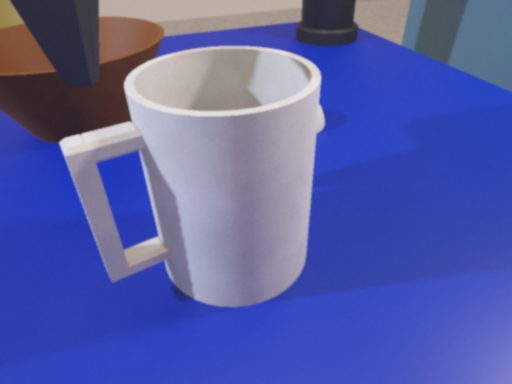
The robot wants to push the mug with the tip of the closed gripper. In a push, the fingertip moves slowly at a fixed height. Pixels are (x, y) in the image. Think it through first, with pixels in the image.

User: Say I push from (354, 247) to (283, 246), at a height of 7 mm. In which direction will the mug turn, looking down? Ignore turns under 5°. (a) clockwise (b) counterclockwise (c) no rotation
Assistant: Center of mass: (220, 190)
Looking along the push, its line passes 1 mm left of the center of mass.
That leaves almost no lever to turn it.
Answer: c
